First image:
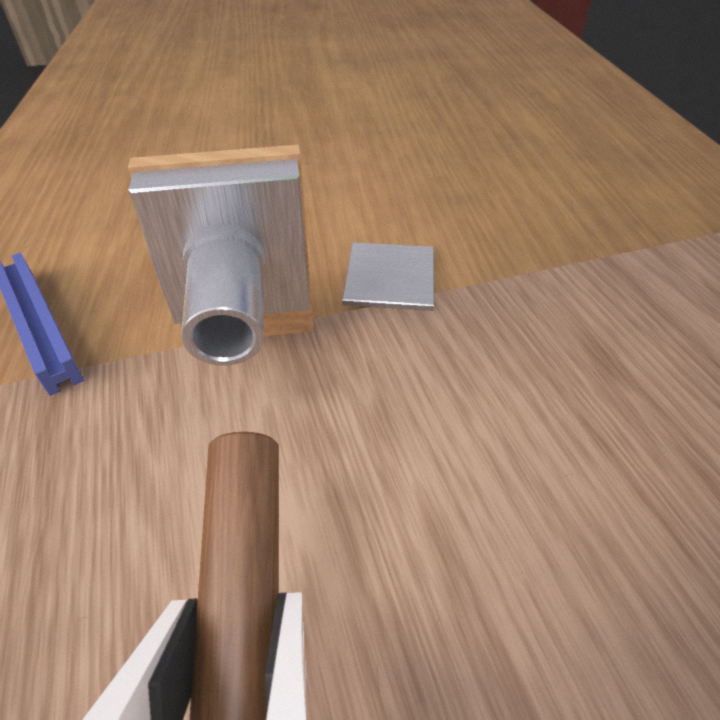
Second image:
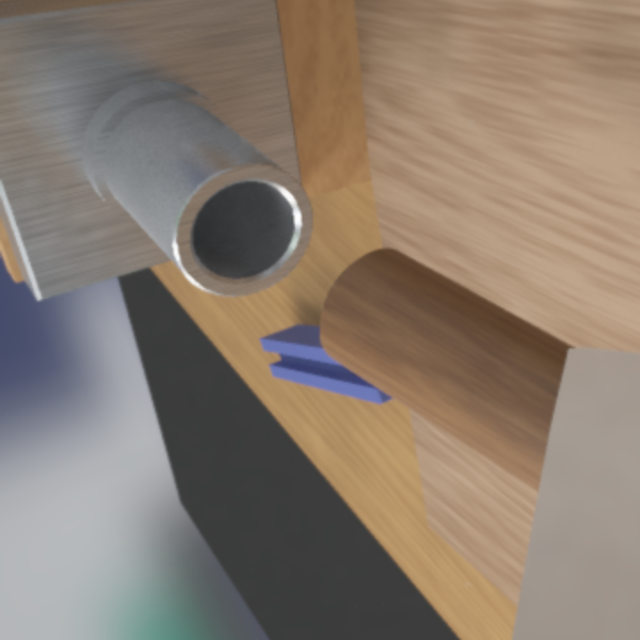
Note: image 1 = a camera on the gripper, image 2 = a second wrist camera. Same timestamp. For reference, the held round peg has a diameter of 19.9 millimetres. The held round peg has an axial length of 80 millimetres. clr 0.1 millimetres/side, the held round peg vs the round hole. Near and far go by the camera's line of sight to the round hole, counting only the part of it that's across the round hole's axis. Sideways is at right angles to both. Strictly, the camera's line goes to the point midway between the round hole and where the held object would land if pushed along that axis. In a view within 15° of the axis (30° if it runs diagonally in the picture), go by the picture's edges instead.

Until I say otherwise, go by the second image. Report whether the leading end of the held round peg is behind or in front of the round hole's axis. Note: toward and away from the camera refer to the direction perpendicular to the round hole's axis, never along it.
In front
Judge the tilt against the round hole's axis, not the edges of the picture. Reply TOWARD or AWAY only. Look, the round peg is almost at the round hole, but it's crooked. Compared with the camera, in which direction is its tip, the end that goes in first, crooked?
TOWARD
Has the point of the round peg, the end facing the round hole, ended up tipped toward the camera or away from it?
Toward the camera
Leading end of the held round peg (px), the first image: (244, 443)
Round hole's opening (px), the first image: (223, 338)
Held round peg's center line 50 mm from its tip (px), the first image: (237, 639)
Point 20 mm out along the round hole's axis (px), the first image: (222, 383)
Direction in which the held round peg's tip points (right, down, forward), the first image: [-0.06, -0.87, 0.49]
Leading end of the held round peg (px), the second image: (363, 302)
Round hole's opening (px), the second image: (247, 232)
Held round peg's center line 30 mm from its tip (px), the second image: (510, 390)
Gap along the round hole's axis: 42.7 mm
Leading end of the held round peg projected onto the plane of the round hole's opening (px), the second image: (247, 201)
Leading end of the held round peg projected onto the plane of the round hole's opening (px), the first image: (242, 339)
